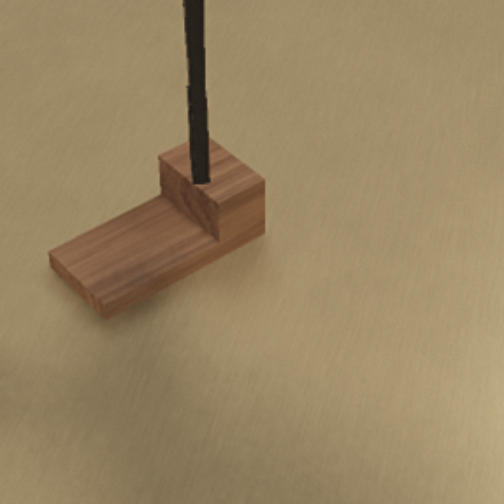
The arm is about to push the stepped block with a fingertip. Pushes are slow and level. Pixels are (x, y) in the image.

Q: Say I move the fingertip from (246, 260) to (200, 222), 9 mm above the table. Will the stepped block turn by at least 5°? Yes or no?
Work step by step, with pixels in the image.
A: In the image, it goes mostly left.
The center of mass is at (181, 218). Projected to the push's height, it's at (181, 224).
The push's line passes above the center of mass.
Pushing left, above the center of mass, turns it counterclockwise.
Answer: Yes
